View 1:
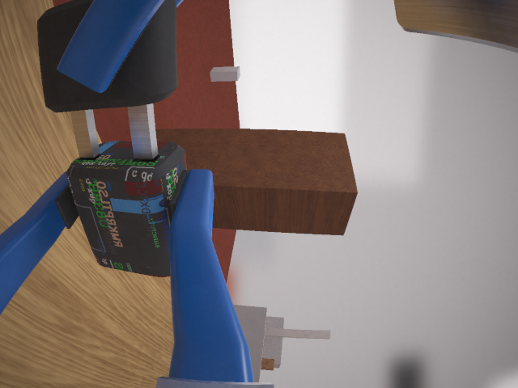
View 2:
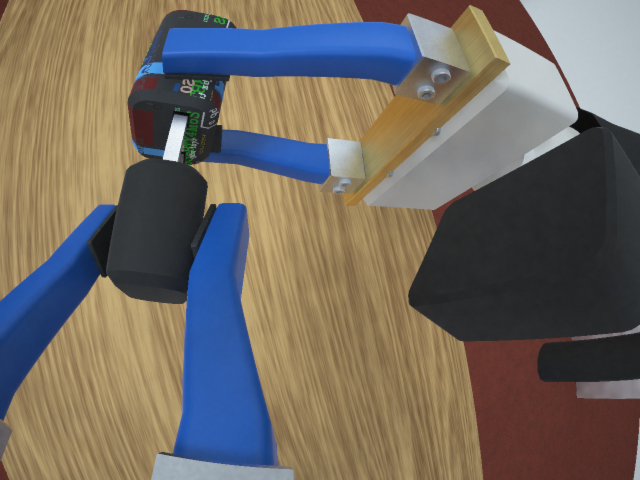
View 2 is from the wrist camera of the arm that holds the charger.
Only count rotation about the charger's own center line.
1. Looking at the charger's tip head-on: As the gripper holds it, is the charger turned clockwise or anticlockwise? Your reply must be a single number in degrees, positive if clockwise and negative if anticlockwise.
-22
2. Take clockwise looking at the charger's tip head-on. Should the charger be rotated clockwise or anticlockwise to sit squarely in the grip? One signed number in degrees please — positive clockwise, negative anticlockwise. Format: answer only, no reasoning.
+22
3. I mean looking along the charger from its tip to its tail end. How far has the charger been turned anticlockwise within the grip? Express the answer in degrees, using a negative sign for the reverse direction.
+22
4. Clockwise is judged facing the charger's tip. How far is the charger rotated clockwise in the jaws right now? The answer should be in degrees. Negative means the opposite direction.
-22
